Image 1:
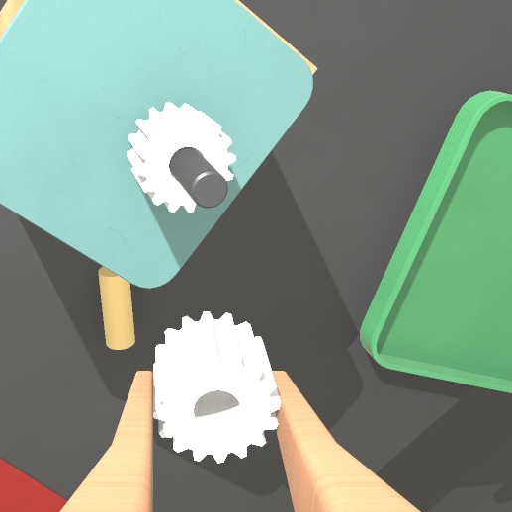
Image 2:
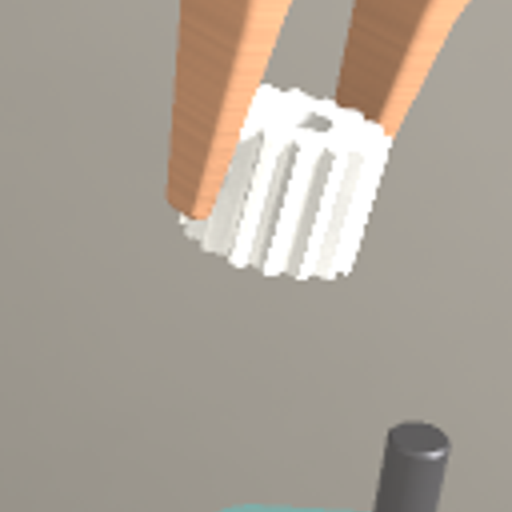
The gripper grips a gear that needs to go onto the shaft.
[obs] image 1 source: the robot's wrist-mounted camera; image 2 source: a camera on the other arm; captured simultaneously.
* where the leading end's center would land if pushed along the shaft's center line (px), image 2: [256, 312]
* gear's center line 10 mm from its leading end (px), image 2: [285, 173]
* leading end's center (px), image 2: [265, 240]
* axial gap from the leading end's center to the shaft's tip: 11 mm
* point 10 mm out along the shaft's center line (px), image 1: [223, 205]
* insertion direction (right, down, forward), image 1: [-0.18, -0.36, 0.91]
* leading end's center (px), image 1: [209, 362]
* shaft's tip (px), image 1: [210, 190]
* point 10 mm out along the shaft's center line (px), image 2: [432, 371]
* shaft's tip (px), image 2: [419, 437]
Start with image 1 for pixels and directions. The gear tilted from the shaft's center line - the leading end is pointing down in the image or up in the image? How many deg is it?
1° down
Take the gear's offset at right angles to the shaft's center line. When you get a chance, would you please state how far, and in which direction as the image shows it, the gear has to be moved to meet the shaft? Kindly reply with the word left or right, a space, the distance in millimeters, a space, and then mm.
right 2 mm
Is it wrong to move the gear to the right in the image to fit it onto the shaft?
No
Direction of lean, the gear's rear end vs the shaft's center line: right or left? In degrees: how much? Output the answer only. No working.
11° left
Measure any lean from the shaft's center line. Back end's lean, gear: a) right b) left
b
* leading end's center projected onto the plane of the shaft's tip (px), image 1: [197, 336]
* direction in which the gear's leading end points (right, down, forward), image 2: [-0.21, 0.84, 0.49]
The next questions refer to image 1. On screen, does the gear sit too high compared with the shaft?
No
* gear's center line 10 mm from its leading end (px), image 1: [213, 387]
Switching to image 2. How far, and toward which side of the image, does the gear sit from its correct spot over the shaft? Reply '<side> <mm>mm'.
left 24mm
